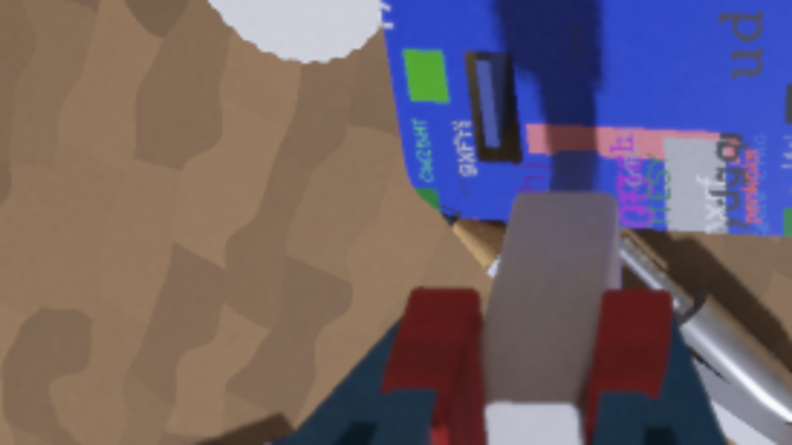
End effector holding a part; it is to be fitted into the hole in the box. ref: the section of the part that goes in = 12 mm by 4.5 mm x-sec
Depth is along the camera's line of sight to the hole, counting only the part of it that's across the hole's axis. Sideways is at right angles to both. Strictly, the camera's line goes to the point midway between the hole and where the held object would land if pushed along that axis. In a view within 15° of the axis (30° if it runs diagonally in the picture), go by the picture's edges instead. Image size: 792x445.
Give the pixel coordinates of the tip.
(581, 201)
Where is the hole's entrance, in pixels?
(494, 108)
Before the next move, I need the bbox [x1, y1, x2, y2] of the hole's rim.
[462, 50, 523, 164]
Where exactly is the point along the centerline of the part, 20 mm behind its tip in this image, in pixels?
(562, 309)
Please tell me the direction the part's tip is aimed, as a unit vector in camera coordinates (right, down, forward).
[0.05, -0.59, 0.81]
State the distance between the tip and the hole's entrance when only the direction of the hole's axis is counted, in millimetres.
2.4
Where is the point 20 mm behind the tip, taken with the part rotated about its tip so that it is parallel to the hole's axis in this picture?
(534, 310)
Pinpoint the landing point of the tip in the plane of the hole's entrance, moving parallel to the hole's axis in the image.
(585, 190)
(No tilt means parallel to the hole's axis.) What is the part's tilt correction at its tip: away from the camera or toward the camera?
The tip needs 4.0° toward the camera.
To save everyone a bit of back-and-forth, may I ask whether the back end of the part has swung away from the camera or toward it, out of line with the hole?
Toward
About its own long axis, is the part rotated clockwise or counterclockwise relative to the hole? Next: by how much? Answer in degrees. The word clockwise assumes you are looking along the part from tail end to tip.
1.2° clockwise
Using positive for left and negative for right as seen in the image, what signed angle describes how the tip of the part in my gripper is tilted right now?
6.3°
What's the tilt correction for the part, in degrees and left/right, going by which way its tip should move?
6.3° right
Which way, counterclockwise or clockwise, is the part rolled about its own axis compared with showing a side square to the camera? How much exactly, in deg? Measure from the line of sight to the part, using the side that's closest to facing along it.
11.3° counterclockwise
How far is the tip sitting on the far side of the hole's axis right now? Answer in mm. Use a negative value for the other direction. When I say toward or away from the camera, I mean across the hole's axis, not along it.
3.7
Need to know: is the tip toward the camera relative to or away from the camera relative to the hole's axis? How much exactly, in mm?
3.7 mm away
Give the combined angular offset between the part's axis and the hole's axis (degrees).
7.5
